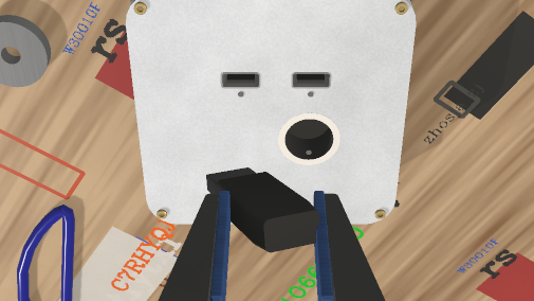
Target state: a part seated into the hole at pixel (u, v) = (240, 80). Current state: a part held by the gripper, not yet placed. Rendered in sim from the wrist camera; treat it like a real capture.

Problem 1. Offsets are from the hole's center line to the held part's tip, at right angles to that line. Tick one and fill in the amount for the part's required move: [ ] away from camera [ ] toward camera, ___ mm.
Away from camera, 11 mm
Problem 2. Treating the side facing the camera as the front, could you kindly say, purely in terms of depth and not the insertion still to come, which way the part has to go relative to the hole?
Toward the back
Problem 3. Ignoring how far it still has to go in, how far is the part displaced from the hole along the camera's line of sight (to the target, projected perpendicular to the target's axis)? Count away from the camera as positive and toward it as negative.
-11 mm
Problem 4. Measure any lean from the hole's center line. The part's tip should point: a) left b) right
b
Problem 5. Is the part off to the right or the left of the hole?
It's off to the left.
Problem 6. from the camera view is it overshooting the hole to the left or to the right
to the left
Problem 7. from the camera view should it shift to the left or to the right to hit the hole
to the right
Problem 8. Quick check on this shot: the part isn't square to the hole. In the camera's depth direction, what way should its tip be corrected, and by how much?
Toward the camera, 21.4°
